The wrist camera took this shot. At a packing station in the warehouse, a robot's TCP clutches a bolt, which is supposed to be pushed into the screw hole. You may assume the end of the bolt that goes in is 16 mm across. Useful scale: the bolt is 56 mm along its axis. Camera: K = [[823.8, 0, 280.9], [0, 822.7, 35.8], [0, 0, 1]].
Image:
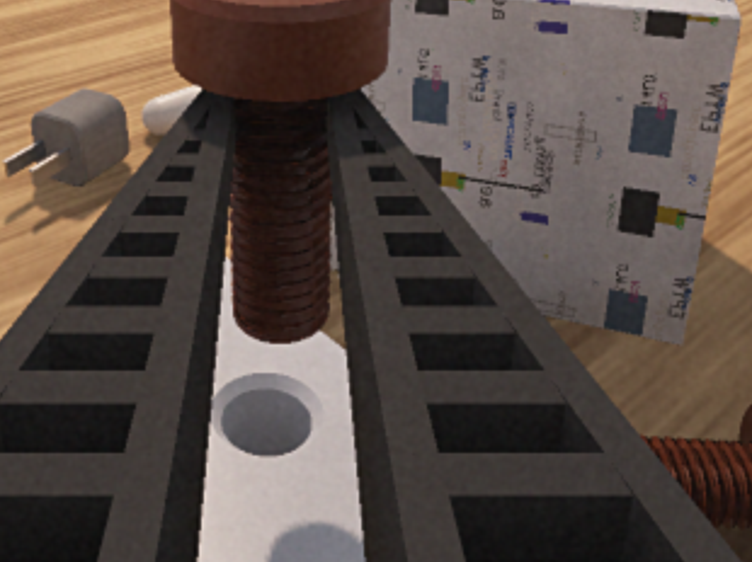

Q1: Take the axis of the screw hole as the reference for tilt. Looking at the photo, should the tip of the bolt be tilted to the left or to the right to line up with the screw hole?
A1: To the left.

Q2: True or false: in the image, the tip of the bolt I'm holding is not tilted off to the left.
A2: True

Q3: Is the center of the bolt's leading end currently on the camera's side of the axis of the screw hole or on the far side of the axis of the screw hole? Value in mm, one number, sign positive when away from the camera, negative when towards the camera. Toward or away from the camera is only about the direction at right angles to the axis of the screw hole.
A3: -7

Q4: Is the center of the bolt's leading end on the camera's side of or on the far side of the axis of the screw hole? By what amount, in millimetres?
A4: Camera's side, 7 mm

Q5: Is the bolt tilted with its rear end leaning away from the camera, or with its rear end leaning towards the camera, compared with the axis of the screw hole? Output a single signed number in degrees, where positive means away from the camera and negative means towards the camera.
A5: -3
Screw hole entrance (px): (267, 411)
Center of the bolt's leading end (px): (280, 312)
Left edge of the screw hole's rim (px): (221, 409)
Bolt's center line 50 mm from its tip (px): (280, 18)
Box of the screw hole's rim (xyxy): [221, 379, 312, 447]
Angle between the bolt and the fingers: 90°
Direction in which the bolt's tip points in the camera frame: [0.00, 0.94, 0.35]
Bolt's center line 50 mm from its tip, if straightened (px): (296, 14)
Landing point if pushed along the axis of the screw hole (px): (273, 444)
